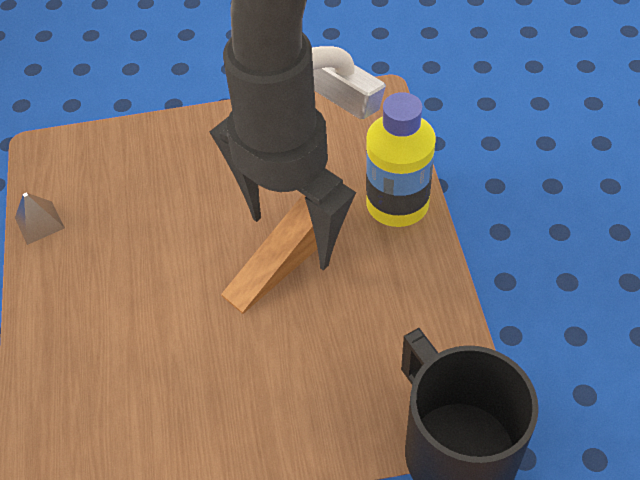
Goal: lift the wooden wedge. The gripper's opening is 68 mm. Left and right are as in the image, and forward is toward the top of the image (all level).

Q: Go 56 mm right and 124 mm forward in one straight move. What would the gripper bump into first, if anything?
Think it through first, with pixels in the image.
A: Path of the gripper's tip: (290, 243) to (358, 123)
Height above the table: 15 mm to 15 mm
After 66 mm, a finger hits the bottle at (378, 156).
Answer: The bottle
